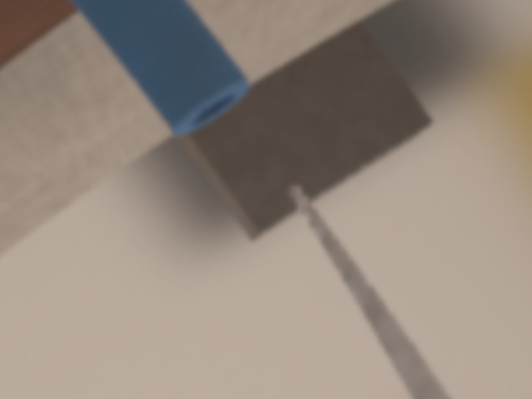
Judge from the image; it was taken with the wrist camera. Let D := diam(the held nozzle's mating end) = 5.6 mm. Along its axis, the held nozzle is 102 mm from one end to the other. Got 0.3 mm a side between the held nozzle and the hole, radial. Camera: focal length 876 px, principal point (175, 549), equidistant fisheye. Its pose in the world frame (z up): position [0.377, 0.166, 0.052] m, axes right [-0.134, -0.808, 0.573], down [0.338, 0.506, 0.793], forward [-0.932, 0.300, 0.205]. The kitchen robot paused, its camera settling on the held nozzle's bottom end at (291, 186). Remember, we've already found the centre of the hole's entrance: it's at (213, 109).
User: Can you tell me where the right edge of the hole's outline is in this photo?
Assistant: (236, 94)

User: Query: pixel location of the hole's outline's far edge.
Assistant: (216, 113)

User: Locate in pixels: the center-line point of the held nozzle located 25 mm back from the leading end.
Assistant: (418, 377)

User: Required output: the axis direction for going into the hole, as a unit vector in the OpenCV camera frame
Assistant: [-0.57, -0.79, -0.21]

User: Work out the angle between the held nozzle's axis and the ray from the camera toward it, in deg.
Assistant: 87 degrees

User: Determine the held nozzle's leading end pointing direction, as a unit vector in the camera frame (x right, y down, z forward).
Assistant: [-0.57, -0.79, -0.21]

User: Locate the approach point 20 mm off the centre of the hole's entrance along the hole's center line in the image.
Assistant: (318, 256)

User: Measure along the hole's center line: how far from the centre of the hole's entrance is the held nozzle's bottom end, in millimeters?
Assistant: 12 mm

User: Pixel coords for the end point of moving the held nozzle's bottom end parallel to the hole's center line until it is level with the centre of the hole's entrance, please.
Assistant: (226, 97)

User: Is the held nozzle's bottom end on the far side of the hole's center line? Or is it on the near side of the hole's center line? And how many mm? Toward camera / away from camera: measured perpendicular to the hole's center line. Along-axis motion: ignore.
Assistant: near side, 2 mm

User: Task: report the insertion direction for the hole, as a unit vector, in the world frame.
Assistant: [0.00, 0.00, -1.00]

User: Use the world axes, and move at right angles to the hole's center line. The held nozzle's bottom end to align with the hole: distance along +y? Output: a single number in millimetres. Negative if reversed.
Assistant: 2

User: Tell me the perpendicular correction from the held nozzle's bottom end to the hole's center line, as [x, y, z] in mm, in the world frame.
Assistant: [-1.8, 1.9, 0.0]

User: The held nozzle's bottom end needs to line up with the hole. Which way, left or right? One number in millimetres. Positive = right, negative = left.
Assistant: -2

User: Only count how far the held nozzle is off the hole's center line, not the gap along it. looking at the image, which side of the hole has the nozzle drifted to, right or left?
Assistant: right
